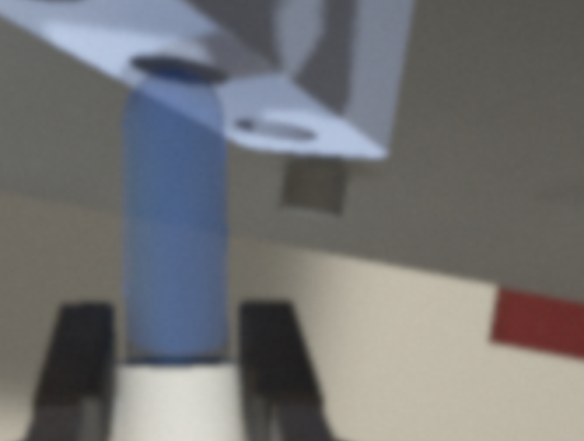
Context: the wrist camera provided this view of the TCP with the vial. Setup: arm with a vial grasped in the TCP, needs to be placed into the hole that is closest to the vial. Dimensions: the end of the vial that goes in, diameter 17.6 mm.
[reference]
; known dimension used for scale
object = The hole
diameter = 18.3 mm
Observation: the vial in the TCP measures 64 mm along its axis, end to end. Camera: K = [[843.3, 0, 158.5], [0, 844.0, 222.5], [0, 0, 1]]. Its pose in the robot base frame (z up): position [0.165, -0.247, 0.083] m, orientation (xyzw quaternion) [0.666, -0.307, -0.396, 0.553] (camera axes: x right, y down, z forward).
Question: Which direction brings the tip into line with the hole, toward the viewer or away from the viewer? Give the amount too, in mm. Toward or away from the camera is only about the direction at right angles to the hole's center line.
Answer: Can't tell exactly from this view: probably between 3.0 mm toward and 8.0 mm away. I'd look again from closer, or from another side.
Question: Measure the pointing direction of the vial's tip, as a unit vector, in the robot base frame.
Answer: [-0.09, 0.18, -0.98]
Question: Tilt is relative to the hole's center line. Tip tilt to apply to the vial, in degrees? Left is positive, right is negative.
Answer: -12°
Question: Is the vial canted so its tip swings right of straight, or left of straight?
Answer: Left
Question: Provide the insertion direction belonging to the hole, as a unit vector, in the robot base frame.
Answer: [0.00, 0.00, -1.00]
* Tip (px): (173, 71)
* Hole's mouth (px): (179, 70)
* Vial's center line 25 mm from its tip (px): (175, 214)
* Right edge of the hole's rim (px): (230, 80)
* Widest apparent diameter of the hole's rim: 104 px
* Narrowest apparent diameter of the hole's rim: 27 px
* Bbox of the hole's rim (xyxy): [128, 53, 230, 86]
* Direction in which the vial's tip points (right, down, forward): [-0.01, -1.00, 0.07]
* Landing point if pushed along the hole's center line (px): (173, 68)
